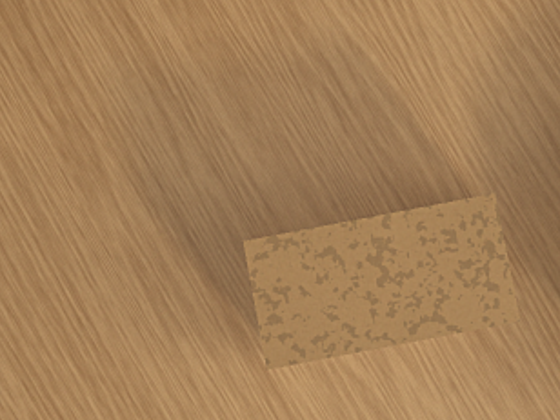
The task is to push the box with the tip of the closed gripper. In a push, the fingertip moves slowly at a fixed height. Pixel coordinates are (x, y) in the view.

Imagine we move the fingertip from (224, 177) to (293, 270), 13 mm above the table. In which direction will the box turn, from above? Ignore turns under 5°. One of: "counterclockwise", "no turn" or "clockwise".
counterclockwise
